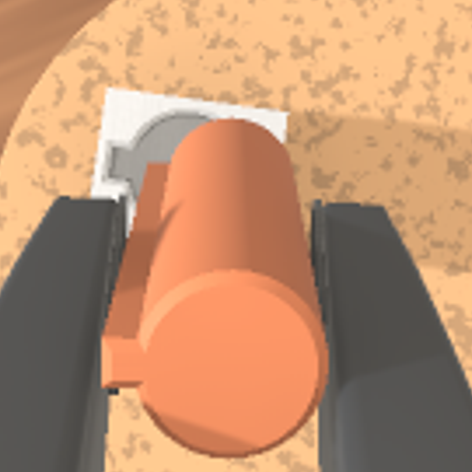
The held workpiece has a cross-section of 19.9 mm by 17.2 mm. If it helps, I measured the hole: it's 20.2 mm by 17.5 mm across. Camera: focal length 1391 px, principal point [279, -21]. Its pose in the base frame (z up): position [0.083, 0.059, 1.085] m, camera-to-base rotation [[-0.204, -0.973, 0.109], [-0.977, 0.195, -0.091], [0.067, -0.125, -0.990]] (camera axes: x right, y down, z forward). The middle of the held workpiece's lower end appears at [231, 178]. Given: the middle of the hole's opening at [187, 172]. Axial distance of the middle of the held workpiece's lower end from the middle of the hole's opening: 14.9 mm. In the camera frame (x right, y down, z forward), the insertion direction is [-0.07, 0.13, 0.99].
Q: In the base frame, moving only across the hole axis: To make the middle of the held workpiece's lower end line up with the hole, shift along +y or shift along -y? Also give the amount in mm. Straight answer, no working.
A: 5.7 mm +y

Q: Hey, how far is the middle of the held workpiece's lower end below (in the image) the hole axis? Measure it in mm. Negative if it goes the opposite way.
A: 0.6

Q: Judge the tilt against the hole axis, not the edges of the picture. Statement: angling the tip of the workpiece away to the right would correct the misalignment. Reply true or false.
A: false

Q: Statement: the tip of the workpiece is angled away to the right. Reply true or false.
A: true

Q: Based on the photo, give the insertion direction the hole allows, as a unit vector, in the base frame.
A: [0.00, 0.00, -1.00]

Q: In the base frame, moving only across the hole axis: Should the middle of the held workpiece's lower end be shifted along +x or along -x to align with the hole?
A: +x

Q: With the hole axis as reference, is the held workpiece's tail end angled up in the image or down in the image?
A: down

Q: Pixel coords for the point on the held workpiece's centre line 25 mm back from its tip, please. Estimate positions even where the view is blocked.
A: [231, 228]

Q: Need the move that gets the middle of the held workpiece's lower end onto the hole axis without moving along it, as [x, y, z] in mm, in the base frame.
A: [1.8, 5.7, 0.0]

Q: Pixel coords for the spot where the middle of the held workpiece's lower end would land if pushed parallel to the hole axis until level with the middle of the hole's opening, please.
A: [227, 176]

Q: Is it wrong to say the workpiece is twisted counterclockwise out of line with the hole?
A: No

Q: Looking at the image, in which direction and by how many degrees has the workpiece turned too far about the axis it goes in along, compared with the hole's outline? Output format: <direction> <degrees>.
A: counterclockwise 6

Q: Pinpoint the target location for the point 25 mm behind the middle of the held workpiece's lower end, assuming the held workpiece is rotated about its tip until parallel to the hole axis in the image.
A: [238, 181]

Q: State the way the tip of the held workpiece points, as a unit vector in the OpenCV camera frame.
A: [-0.03, -0.10, 0.99]
